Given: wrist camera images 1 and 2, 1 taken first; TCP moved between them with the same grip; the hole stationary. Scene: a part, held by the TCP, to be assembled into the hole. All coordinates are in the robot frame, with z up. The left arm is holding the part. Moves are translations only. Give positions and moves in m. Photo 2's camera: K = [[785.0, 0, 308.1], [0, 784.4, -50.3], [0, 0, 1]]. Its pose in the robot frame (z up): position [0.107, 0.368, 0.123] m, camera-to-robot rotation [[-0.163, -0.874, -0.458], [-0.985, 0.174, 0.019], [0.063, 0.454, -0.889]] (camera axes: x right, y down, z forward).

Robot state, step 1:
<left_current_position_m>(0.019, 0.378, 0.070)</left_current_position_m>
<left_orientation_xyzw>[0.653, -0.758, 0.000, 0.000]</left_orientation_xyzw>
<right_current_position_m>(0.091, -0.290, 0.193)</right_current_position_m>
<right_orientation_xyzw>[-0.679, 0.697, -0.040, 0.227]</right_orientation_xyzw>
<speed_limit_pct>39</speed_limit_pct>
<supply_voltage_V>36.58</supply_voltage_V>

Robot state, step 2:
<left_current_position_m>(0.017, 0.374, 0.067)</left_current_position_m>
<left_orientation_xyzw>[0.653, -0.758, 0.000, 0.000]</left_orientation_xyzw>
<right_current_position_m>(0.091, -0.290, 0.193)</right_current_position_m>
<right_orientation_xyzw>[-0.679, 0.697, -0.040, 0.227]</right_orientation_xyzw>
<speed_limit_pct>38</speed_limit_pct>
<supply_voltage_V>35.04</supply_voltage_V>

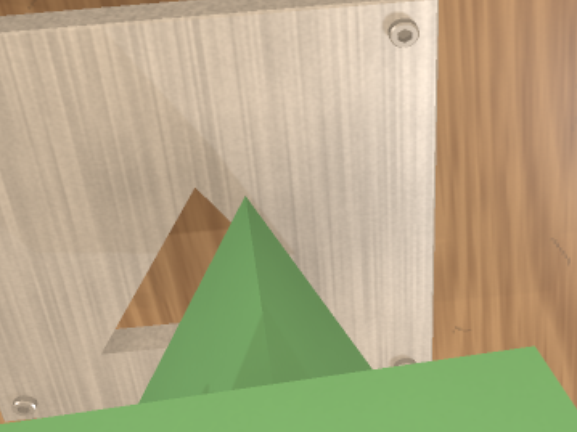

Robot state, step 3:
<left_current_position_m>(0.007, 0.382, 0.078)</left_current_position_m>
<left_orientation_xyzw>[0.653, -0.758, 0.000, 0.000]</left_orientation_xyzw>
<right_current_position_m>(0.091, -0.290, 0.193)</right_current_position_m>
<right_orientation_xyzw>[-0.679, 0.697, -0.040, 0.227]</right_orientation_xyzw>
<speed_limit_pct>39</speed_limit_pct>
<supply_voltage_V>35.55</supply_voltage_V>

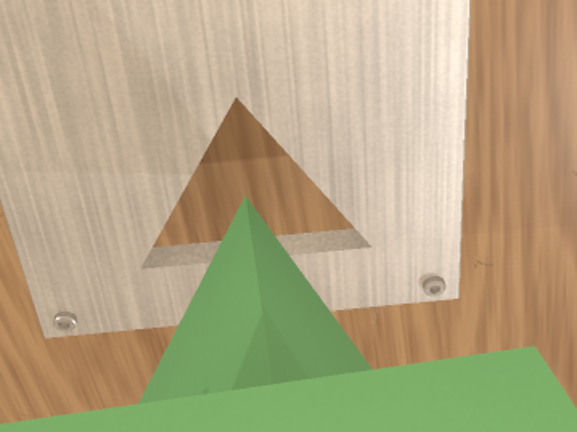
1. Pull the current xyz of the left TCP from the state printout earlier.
(0.007, 0.382, 0.078)

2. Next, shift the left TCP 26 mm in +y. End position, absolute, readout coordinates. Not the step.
(0.007, 0.408, 0.078)

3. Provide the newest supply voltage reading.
35.55 V

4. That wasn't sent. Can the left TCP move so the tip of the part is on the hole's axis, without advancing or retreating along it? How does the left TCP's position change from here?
(0.004, 0.000, 0.000)
